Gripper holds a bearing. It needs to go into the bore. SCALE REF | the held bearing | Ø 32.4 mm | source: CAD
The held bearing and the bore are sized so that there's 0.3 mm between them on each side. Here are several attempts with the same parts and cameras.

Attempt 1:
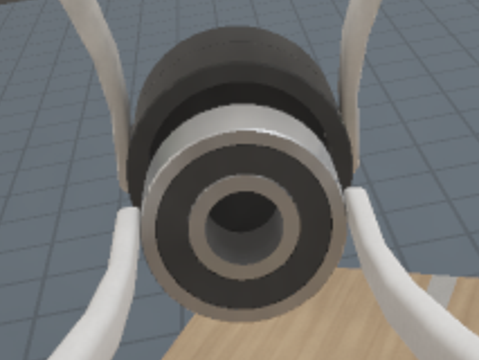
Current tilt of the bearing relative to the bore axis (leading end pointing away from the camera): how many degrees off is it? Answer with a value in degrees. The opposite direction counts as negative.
0

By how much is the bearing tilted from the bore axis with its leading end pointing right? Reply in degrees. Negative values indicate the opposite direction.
0

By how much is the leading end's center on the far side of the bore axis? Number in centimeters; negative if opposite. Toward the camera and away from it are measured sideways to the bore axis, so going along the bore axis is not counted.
0.0
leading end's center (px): [241, 197]
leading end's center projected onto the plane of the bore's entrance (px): [239, 171]
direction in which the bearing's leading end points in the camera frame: [-0.06, -0.18, 0.98]

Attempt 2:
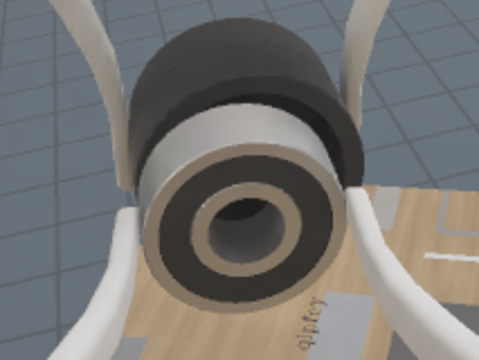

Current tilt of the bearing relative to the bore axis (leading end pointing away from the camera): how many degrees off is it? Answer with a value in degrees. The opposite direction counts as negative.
-2

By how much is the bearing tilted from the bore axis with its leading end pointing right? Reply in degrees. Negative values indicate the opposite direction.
1

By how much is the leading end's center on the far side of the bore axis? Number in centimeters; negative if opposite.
-0.3
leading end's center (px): [236, 189]
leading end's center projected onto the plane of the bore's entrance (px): [231, 170]
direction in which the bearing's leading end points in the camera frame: [-0.17, -0.35, 0.92]

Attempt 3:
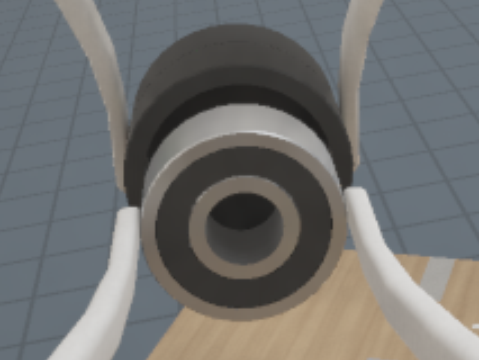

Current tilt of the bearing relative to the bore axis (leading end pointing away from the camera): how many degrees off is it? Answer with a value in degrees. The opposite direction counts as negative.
0

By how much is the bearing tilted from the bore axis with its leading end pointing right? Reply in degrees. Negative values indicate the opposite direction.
0

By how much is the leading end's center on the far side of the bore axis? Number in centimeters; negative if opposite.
0.0
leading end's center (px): [241, 196]
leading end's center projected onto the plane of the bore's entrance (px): [239, 174]
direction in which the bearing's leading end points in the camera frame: [-0.07, -0.21, 0.98]

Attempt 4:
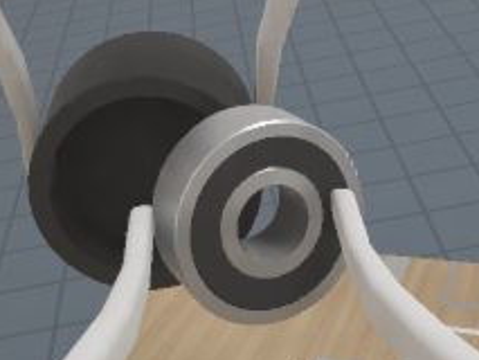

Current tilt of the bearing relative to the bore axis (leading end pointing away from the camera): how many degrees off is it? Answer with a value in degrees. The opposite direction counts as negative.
9

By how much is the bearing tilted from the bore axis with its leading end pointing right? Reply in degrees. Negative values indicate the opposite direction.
-20

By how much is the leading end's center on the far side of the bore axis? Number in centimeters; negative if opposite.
-0.1
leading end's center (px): [245, 201]
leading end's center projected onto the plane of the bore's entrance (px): [243, 182]
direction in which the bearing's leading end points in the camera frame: [-0.41, -0.07, 0.91]

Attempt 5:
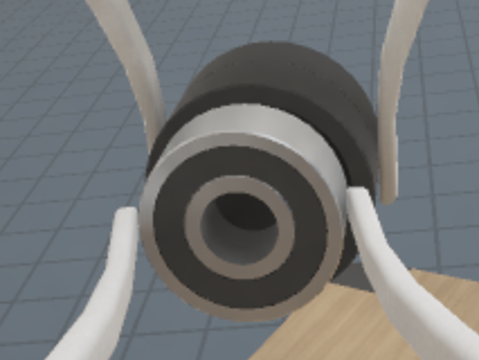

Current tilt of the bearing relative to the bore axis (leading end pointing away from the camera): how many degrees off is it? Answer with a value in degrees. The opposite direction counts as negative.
0

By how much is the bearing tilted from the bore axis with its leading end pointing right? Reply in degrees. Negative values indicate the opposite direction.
0

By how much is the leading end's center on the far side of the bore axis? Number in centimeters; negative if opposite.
-0.2
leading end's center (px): [250, 196]
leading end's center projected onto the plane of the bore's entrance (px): [256, 180]
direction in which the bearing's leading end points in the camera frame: [0.14, -0.21, 0.97]

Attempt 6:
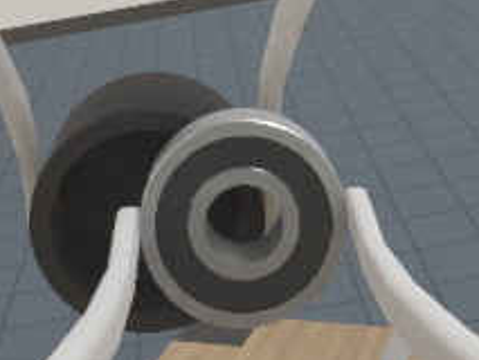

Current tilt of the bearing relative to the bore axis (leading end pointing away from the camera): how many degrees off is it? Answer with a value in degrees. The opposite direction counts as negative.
8

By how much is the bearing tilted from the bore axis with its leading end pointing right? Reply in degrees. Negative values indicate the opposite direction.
1

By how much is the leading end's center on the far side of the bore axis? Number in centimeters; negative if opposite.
-0.5
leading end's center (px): [242, 205]
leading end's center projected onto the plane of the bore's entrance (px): [241, 193]
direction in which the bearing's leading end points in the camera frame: [-0.05, 0.00, 1.00]

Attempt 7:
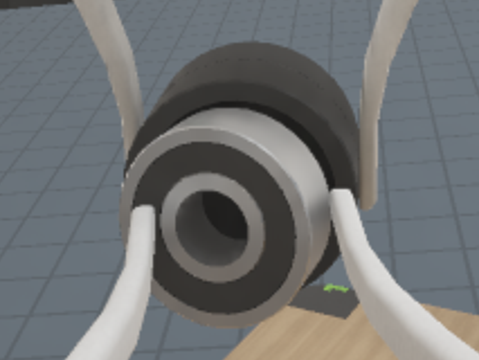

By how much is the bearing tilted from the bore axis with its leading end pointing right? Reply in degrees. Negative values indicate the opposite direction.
14

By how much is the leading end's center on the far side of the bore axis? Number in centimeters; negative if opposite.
0.0
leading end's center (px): [236, 203]
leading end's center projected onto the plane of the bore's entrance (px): [239, 193]
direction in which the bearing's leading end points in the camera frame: [0.33, -0.10, 0.94]

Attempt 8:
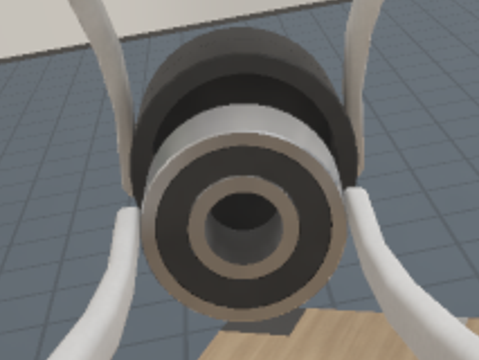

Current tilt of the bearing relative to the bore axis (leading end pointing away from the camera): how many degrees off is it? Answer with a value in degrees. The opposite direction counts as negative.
-6

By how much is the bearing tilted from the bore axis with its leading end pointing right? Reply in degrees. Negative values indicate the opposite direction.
2

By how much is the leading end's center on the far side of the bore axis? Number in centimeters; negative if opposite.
0.2
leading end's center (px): [243, 196]
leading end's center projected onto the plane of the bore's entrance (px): [241, 177]
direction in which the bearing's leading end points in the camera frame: [-0.03, -0.20, 0.98]
